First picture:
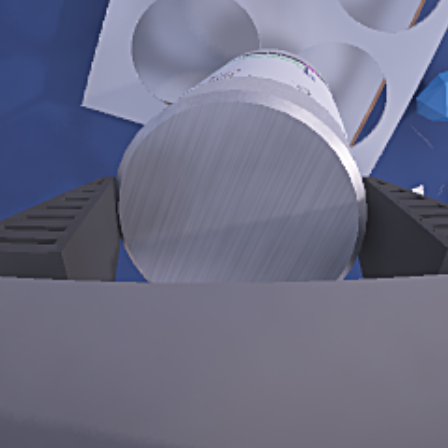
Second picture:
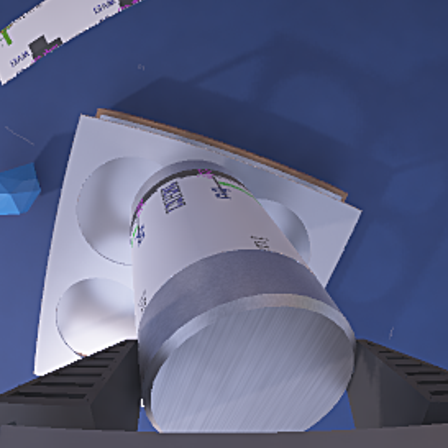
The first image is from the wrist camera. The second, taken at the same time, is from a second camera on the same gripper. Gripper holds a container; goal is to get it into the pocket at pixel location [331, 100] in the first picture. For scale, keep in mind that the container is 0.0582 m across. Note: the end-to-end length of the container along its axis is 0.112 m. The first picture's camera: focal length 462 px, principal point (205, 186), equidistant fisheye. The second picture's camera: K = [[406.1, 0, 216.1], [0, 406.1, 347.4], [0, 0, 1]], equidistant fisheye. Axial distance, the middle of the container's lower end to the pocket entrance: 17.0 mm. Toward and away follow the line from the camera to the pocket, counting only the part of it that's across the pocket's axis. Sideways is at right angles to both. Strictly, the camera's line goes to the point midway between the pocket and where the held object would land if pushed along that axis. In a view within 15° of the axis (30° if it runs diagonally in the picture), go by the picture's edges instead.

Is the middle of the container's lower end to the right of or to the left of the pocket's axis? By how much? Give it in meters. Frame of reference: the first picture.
0.029 m left
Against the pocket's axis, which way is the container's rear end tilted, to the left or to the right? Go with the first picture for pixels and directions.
Left
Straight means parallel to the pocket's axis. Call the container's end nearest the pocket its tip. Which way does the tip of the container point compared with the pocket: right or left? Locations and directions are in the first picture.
Right
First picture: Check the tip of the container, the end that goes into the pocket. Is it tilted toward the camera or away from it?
Away from it
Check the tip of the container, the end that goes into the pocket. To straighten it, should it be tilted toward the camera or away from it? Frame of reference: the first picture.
Toward the camera
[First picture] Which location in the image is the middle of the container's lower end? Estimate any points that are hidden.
(269, 113)
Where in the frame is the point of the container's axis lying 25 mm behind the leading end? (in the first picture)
(265, 127)
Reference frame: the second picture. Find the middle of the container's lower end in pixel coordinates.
(191, 217)
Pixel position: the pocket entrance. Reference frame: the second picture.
(130, 212)
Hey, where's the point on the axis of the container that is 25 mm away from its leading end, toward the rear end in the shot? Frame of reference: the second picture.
(200, 240)
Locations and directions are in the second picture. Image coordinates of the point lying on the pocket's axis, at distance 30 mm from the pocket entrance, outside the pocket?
(117, 227)
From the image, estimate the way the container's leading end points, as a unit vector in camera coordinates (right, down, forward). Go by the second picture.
[-0.20, -0.65, 0.73]
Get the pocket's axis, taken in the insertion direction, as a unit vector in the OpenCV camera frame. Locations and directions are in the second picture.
[0.00, -0.53, 0.85]
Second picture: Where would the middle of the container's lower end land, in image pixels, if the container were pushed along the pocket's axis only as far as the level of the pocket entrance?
(193, 209)
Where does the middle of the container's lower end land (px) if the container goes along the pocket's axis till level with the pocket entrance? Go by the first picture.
(265, 100)
